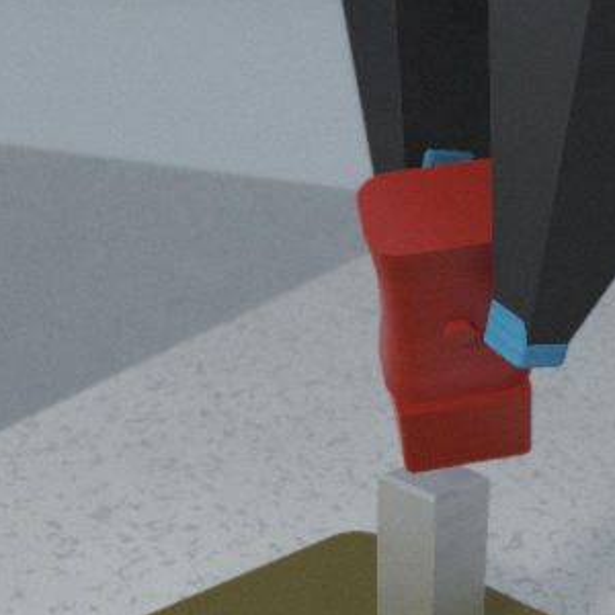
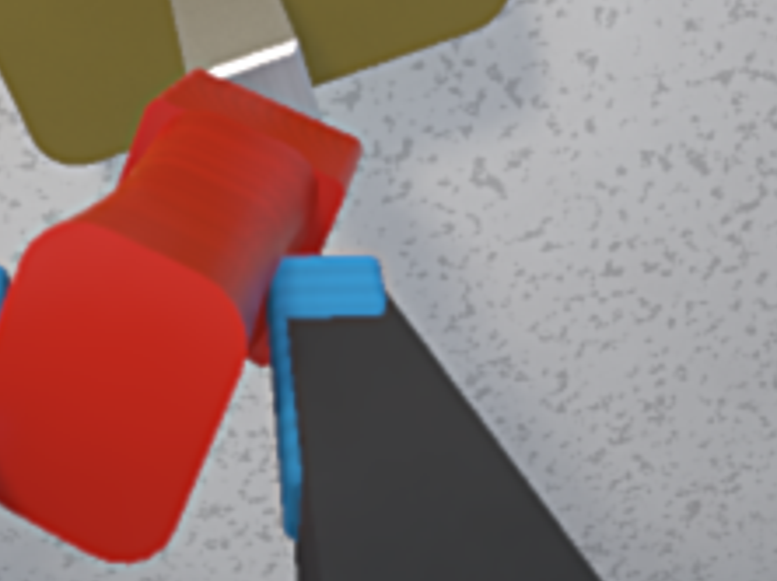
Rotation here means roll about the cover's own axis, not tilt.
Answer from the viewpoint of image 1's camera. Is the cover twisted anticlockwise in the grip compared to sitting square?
no
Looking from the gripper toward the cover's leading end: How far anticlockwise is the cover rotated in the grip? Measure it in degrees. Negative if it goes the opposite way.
-22
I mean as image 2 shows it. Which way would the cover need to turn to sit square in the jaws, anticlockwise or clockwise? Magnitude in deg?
anticlockwise, 22°
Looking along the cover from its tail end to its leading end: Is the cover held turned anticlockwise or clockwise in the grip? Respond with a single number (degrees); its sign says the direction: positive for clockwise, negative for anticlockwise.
+22
